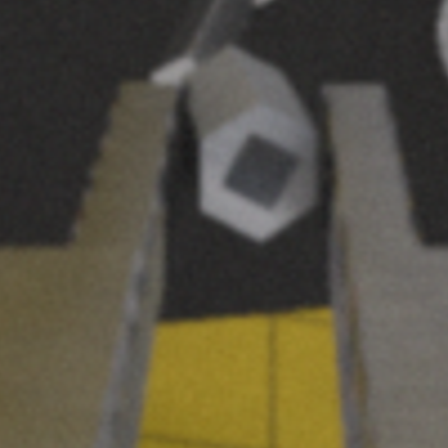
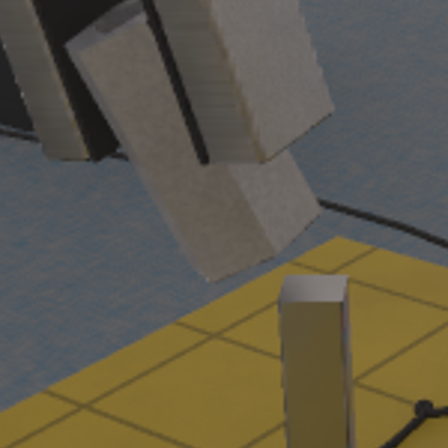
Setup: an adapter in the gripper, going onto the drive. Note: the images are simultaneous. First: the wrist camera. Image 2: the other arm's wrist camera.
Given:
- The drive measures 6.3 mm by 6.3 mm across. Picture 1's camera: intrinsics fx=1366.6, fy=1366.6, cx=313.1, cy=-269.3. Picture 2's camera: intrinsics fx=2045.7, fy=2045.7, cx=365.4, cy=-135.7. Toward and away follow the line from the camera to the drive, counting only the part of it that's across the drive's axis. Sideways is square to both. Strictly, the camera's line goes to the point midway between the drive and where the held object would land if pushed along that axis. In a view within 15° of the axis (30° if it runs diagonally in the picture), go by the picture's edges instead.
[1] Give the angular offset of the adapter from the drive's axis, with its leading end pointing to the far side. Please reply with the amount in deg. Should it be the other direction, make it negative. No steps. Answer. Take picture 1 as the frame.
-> 22
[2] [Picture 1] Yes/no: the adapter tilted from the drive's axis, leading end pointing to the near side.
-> no
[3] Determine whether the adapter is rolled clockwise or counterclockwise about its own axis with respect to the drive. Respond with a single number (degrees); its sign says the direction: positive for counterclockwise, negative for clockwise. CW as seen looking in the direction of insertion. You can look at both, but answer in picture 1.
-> 26
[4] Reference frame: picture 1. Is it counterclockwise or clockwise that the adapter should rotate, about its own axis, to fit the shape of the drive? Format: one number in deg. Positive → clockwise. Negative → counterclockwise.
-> 26
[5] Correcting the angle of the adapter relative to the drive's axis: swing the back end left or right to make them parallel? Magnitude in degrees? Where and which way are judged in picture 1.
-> left, 13 degrees
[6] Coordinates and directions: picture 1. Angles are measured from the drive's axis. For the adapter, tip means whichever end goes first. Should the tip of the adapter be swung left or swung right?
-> It should be swung right.
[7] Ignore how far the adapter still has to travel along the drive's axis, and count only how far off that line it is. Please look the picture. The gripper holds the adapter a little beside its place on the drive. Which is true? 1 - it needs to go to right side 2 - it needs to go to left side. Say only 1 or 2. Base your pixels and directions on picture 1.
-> 2
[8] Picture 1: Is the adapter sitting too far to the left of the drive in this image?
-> No
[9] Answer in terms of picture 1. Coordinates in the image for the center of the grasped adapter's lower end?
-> (229, 103)
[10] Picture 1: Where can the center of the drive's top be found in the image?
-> (182, 84)
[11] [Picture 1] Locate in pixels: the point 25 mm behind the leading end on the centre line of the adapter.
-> (258, 166)
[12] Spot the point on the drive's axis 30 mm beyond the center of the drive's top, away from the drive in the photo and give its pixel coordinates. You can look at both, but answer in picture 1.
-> (112, 221)
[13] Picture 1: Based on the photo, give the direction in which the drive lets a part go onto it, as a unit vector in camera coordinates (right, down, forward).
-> [0.17, -0.26, 0.95]
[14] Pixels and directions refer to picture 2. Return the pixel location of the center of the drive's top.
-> (313, 288)
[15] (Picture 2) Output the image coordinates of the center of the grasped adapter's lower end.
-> (257, 241)
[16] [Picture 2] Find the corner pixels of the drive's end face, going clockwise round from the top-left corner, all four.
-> (284, 275), (348, 274), (342, 301), (277, 302)
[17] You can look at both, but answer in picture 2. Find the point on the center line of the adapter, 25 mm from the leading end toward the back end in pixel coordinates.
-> (136, 28)
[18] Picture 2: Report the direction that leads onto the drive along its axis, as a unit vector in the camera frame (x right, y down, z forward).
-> [0.05, 0.97, 0.22]
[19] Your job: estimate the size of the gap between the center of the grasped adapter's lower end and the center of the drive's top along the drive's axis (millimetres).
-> 3 mm
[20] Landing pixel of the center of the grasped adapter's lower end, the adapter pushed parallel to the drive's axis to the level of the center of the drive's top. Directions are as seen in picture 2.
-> (259, 271)
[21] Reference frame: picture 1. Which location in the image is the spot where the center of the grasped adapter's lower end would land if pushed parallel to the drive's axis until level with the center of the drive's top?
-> (235, 90)
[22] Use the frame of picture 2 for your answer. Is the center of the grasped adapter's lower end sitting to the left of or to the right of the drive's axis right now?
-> left
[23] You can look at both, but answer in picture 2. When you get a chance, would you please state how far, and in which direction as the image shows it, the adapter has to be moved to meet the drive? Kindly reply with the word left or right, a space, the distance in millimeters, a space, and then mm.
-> right 5 mm
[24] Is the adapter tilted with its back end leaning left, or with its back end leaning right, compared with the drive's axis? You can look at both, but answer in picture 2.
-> left
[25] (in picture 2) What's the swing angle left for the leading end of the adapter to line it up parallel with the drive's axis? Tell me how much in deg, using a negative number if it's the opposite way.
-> 25
